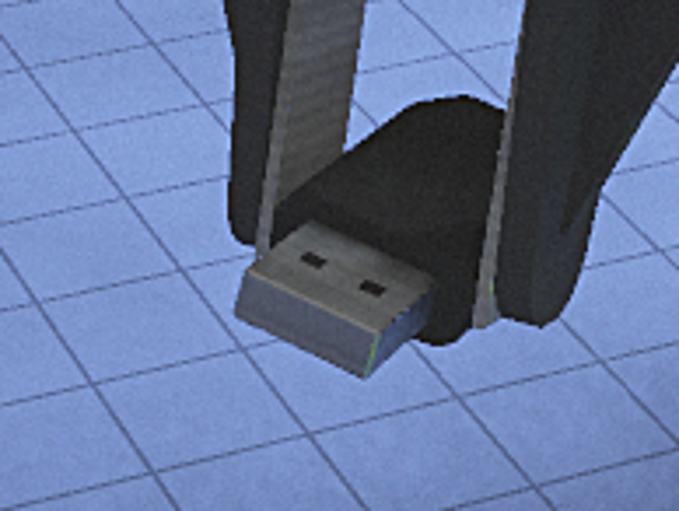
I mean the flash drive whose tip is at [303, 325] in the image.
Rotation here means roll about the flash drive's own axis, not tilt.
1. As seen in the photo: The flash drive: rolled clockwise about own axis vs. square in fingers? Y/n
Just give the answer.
yes
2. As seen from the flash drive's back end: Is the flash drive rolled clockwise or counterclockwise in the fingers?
counterclockwise
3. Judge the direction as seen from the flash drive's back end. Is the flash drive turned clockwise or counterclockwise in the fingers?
counterclockwise
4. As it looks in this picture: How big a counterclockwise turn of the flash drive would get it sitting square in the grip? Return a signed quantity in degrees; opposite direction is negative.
11
